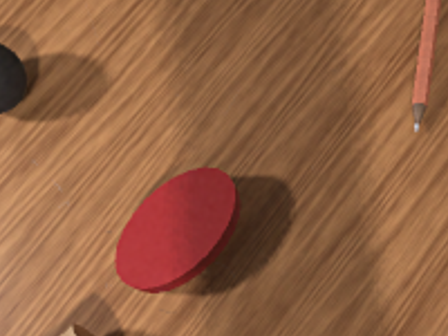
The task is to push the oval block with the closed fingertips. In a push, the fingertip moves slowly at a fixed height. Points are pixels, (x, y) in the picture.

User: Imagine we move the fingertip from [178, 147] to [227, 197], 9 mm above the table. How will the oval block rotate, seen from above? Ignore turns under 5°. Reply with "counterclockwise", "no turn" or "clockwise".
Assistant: clockwise
